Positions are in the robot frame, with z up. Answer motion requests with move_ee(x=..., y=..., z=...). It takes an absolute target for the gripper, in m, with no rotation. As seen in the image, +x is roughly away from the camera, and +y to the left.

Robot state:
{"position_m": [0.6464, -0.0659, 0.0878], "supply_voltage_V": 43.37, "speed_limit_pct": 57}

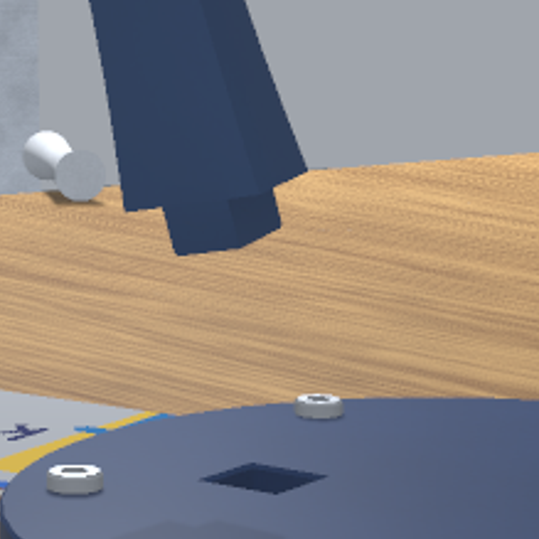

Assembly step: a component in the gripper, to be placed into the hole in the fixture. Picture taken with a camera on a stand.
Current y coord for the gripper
-0.0659

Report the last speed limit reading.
57%
